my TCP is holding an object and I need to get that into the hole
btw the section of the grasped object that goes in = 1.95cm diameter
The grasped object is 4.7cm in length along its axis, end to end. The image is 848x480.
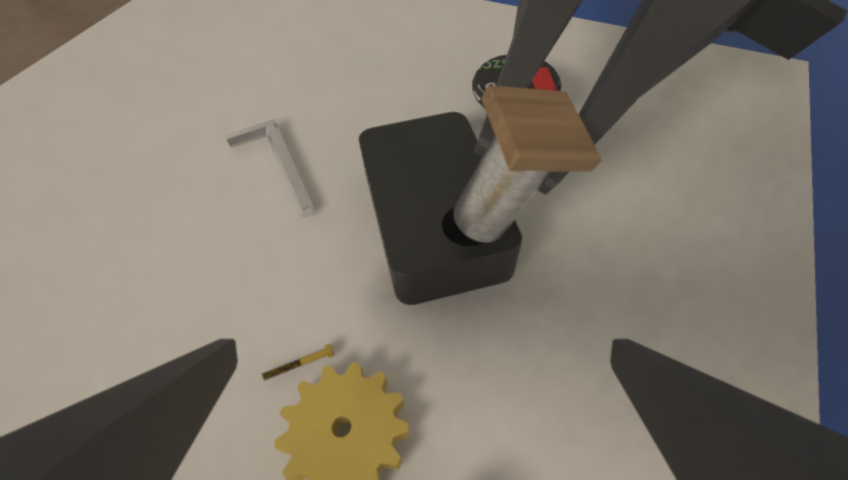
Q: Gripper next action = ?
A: Tilt the object's top 18° left, pivoting on its leading end. Move the object 4 mm left and 3 mm farther from the camera. Then guide it straight in.
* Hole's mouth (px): (468, 224)
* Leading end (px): (480, 218)
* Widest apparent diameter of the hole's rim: 53 px
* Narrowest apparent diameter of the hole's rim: 42 px
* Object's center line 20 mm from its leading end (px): (503, 183)
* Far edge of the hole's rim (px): (470, 204)
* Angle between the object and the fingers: 69°
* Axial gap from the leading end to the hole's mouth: 8 mm
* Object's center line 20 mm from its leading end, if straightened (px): (483, 179)
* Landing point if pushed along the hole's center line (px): (478, 231)
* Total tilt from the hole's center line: 18°
